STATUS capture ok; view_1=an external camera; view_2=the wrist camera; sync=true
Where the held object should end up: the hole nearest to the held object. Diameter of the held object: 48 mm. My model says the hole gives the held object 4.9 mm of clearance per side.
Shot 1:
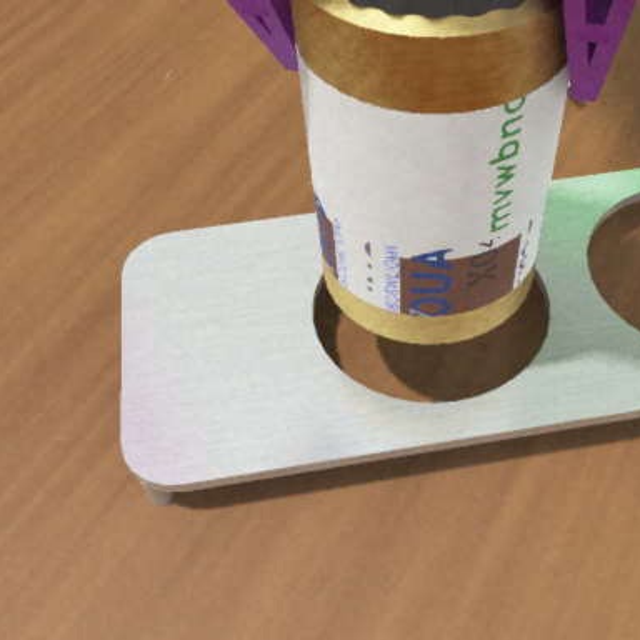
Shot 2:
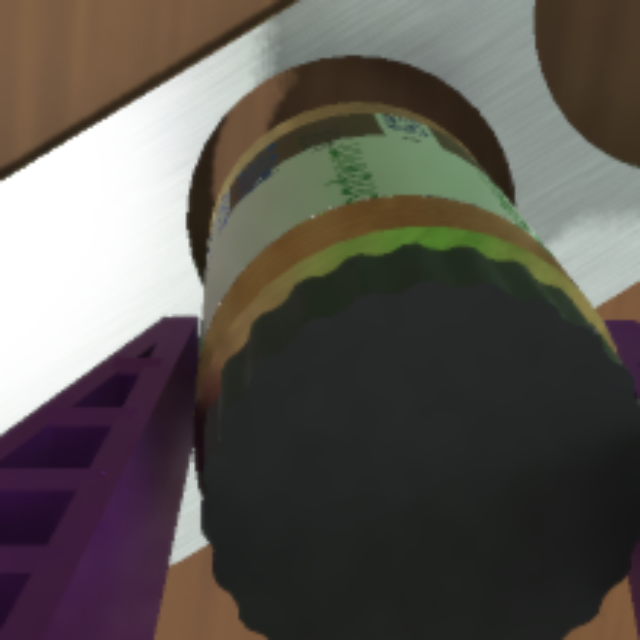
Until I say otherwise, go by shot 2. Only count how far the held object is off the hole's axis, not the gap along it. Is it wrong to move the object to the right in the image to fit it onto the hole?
No
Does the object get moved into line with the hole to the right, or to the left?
right
